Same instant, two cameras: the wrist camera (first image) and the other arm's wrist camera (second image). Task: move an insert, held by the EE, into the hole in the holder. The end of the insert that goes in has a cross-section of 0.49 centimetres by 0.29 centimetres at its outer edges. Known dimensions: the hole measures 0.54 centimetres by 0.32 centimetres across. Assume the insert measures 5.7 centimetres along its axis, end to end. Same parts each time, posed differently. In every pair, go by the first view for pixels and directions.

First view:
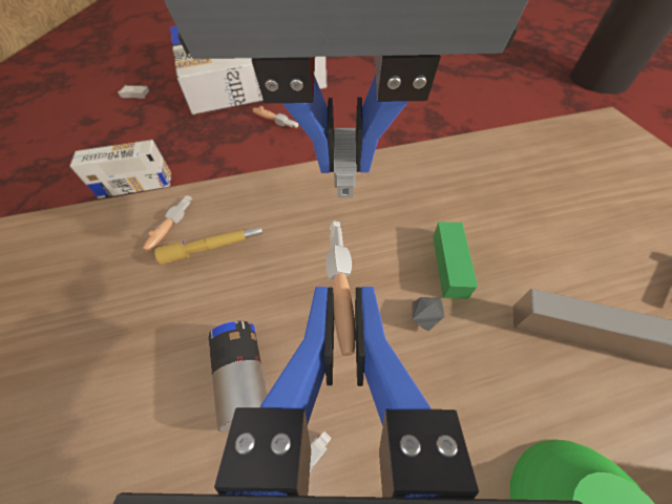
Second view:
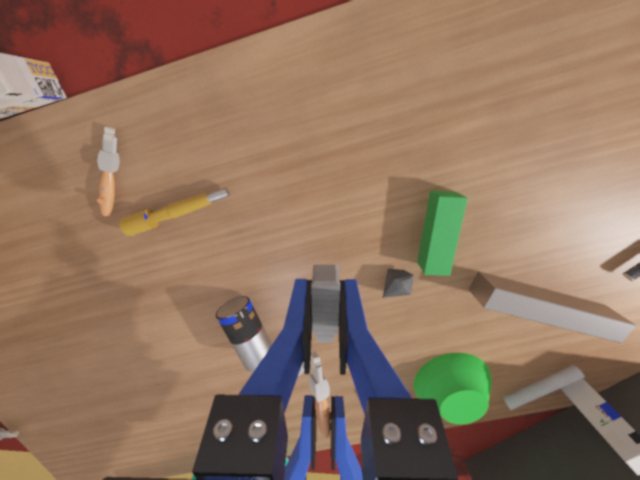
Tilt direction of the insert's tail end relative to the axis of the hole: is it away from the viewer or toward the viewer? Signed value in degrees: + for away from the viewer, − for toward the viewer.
-9

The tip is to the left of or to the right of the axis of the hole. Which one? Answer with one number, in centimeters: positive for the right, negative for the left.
-0.5

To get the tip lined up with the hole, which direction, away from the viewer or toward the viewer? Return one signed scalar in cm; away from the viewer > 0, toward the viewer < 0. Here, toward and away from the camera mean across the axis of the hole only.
-0.1
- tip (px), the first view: (334, 224)
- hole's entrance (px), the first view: (345, 191)
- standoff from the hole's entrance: 1.6 cm

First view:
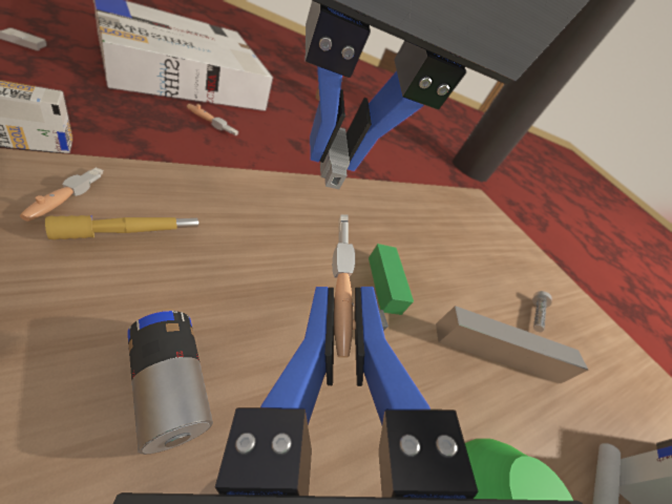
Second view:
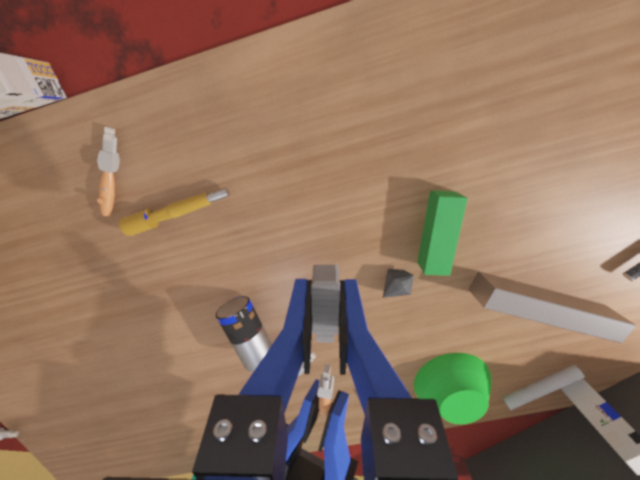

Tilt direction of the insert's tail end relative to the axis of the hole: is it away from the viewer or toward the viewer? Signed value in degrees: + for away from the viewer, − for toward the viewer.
7

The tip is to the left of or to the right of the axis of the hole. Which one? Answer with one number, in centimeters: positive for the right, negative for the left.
0.2

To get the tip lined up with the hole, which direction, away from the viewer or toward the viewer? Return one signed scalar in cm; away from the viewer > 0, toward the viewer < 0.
0.1
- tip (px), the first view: (343, 216)
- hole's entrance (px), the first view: (335, 181)
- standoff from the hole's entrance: 2.3 cm

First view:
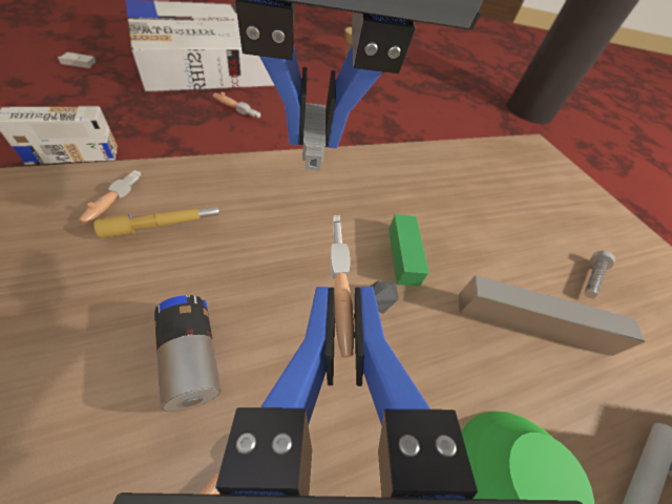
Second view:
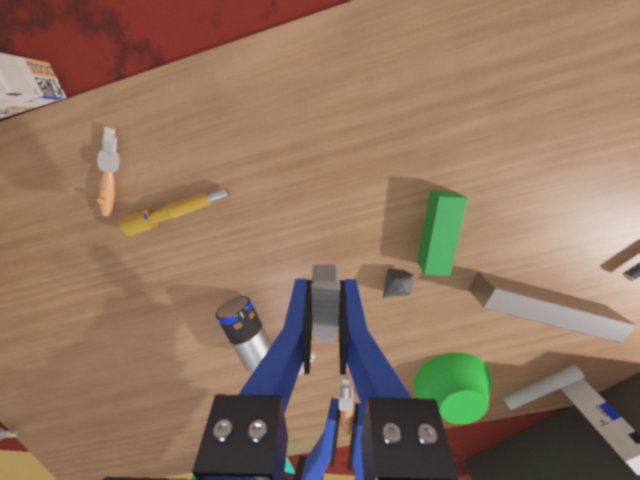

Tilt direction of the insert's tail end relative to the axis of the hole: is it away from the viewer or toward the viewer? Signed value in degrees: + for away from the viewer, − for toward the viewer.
1

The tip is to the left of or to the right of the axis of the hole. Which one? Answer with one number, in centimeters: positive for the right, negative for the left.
1.0

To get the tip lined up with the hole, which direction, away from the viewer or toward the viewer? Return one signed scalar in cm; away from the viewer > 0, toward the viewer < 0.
0.0
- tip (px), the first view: (336, 217)
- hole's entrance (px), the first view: (313, 163)
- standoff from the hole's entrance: 3.0 cm

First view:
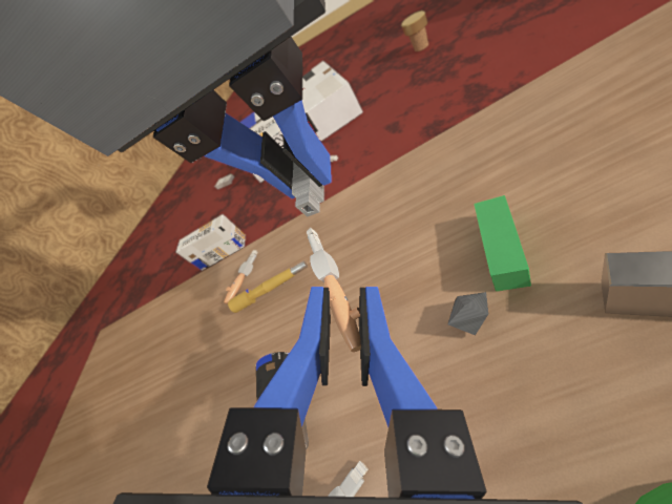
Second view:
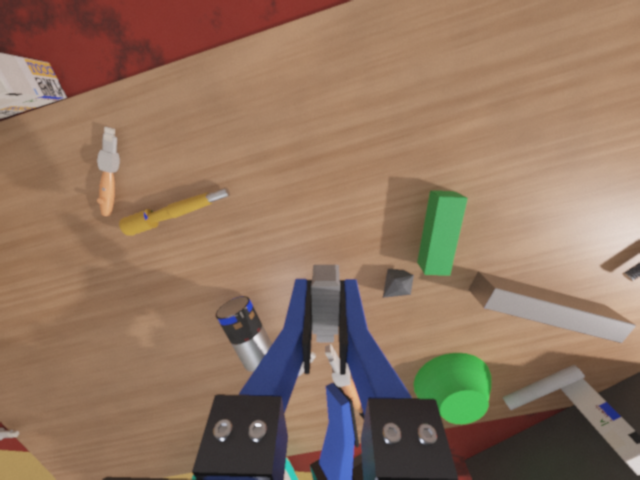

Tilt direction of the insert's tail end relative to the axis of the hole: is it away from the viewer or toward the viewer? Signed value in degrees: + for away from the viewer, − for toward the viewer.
-10

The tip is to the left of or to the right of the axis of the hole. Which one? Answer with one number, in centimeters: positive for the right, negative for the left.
0.2

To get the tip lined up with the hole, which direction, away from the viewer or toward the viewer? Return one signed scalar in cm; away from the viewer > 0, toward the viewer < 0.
0.0
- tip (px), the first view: (311, 231)
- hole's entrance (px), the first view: (307, 209)
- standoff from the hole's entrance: 1.2 cm

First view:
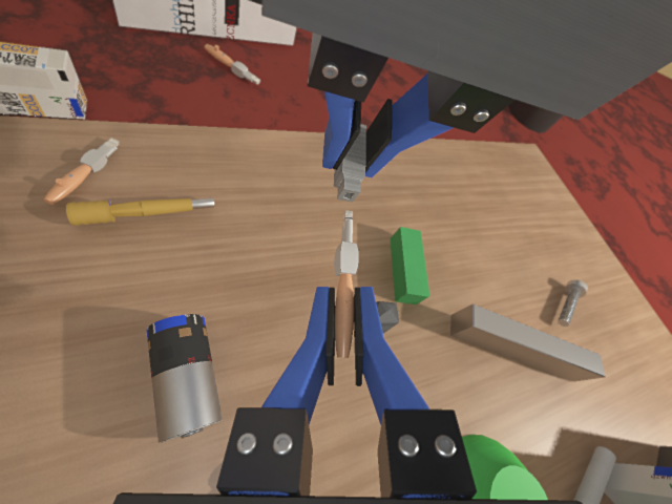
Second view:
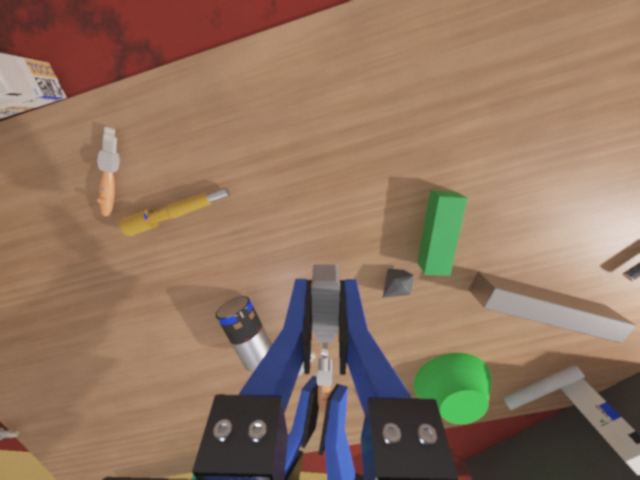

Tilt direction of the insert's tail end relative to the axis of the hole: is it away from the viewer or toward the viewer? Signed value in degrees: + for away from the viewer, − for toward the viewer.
0

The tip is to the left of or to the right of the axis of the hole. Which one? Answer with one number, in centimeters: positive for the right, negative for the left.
0.0

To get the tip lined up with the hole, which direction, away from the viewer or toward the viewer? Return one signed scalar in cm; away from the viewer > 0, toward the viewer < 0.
0.0
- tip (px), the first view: (347, 212)
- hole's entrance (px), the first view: (348, 195)
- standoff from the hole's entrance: 0.8 cm
